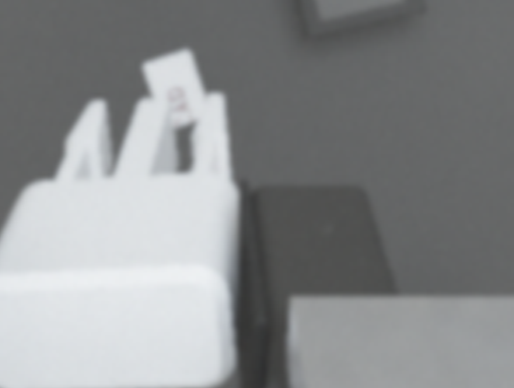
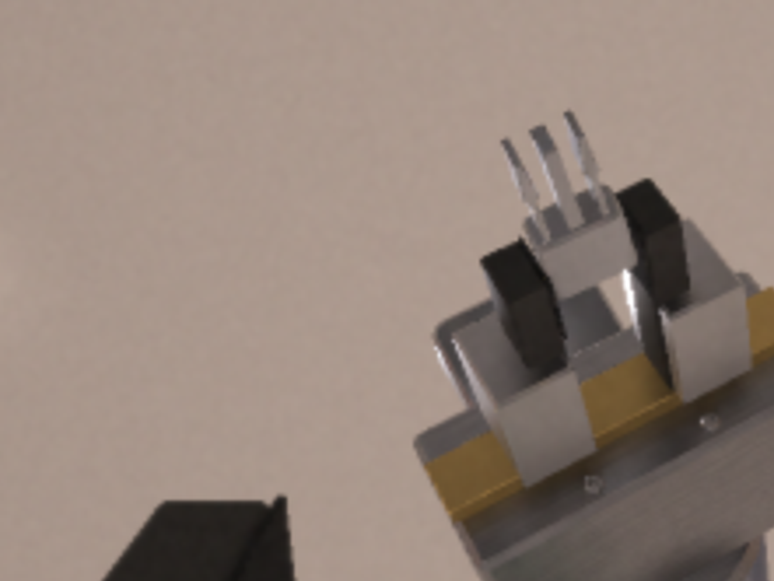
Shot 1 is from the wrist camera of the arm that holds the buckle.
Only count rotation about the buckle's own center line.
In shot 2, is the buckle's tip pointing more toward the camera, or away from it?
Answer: toward
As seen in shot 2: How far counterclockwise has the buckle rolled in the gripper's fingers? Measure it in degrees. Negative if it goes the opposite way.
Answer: -6
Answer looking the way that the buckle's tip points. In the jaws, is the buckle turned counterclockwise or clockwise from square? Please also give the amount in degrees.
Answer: counterclockwise, 6 degrees
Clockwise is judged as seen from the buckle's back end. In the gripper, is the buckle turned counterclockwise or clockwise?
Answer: counterclockwise
